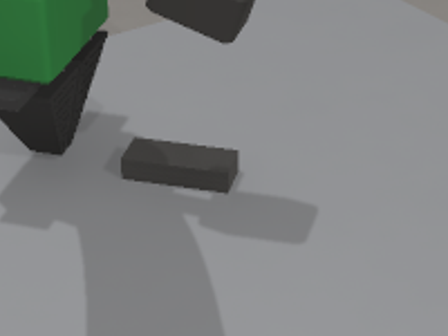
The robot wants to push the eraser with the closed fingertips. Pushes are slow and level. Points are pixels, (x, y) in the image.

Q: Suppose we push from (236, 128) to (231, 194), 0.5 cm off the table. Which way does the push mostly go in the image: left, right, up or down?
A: down

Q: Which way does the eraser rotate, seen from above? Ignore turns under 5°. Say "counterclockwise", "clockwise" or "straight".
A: clockwise
